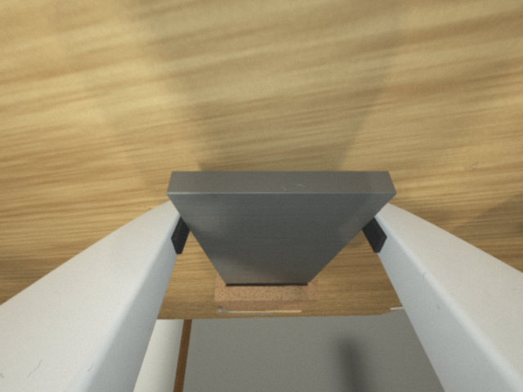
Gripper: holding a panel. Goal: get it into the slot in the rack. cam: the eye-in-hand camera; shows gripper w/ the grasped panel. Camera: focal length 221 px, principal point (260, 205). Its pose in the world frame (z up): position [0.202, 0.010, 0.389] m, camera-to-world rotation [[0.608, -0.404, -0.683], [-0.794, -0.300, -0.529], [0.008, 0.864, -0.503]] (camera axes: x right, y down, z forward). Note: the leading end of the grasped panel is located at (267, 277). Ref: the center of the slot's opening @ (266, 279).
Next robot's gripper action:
It's lined up and straight, so guide it straight in.
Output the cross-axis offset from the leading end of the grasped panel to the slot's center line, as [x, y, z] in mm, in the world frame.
[0.0, 0.0, 0.0]
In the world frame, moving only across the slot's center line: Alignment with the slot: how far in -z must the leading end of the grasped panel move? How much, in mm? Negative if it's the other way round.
0.0
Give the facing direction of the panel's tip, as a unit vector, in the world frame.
[-0.80, -0.60, 0.00]
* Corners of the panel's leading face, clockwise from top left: (225, 272), (308, 272), (309, 282), (224, 283)
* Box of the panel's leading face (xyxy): [224, 272, 309, 283]
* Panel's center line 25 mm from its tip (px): (268, 265)
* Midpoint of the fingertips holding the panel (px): (274, 205)
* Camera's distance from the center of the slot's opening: 14.0 cm
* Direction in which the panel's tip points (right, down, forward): [-0.01, 0.50, 0.86]
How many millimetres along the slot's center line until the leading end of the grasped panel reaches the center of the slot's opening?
Can't tell exactly from nearly end-on: about 0 to 10 mm. A look from the side would settle it.
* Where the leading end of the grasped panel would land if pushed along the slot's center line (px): (266, 279)
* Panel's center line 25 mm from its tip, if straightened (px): (268, 266)
